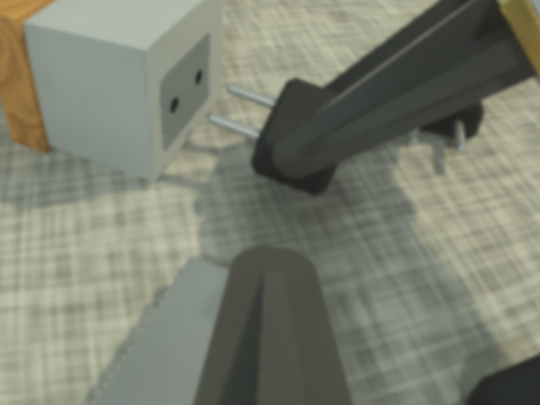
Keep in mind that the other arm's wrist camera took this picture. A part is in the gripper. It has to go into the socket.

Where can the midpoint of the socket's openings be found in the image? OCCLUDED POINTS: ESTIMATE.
(187, 90)
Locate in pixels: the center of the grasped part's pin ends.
(219, 101)
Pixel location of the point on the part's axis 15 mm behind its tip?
(259, 116)
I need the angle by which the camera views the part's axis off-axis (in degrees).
79.2
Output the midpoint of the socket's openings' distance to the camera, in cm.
18.8 cm
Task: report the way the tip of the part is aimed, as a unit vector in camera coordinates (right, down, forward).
[-0.93, -0.35, 0.06]
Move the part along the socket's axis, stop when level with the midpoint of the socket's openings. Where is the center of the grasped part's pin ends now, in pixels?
(188, 93)
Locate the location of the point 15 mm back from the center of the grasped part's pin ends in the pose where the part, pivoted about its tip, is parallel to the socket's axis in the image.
(259, 112)
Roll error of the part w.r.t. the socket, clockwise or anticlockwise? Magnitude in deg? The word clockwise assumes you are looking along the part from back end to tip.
0.2° anticlockwise
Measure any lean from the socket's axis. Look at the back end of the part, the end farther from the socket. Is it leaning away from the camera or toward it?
Away
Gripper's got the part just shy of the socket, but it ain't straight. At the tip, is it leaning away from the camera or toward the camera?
Toward
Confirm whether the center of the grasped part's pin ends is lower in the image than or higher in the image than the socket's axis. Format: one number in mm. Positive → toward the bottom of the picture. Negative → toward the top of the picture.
0.8
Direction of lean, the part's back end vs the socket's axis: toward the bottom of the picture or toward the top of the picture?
Down
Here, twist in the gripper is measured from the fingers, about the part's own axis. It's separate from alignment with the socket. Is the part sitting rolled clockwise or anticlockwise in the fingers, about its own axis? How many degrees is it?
12.3° anticlockwise
